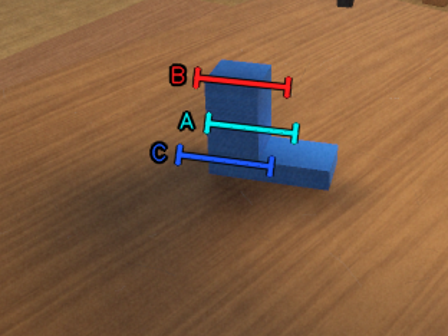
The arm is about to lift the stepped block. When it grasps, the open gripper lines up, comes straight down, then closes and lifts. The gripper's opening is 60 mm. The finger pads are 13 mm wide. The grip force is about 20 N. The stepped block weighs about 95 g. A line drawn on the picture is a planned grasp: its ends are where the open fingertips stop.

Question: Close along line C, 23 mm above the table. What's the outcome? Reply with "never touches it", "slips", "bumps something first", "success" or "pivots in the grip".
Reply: never touches it
